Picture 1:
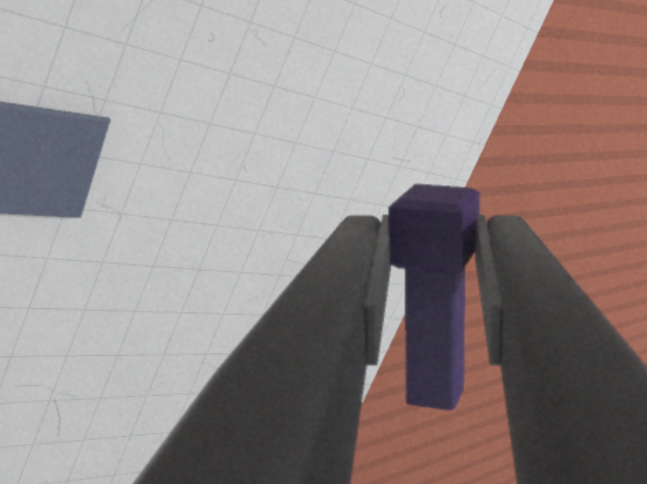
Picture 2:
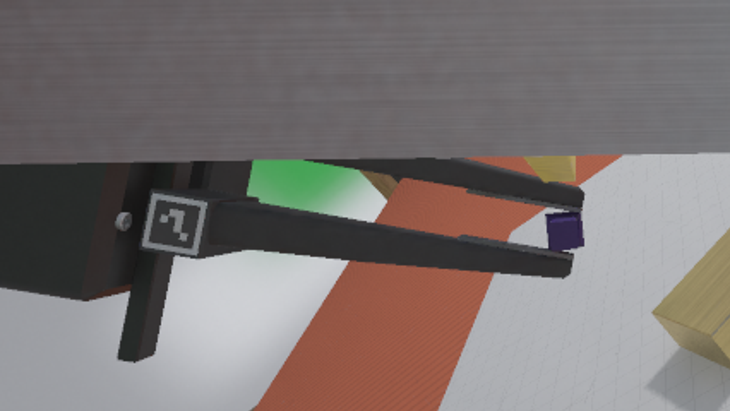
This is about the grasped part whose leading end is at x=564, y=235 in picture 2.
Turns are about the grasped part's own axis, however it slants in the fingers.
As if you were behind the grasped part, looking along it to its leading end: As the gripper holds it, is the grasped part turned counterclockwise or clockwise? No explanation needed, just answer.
Clockwise

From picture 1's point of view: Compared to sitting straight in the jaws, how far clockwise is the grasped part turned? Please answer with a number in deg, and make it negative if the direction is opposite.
+16

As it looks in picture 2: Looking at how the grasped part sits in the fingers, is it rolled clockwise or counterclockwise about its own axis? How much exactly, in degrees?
Counterclockwise, 16 degrees

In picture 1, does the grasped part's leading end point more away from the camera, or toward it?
Away
